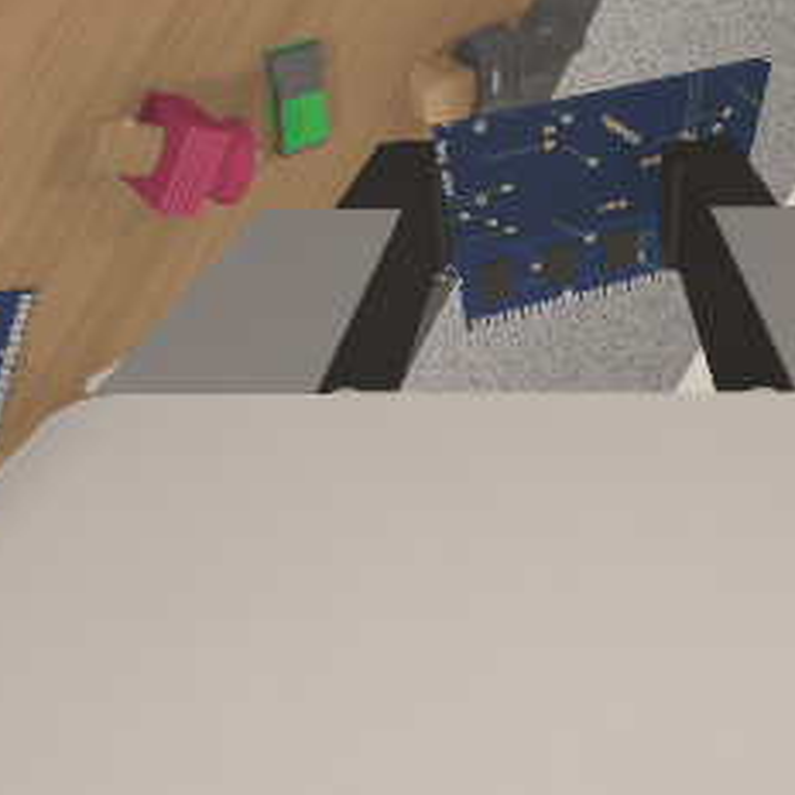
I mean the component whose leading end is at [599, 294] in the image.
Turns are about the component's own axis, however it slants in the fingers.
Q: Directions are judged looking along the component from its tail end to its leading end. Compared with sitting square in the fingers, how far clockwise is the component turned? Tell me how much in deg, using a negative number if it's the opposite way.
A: -17
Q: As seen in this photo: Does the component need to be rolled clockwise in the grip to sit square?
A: Yes
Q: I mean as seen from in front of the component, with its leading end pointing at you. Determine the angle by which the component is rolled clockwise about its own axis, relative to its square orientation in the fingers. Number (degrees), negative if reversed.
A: 17
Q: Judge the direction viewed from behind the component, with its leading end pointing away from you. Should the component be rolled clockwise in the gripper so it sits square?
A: Yes
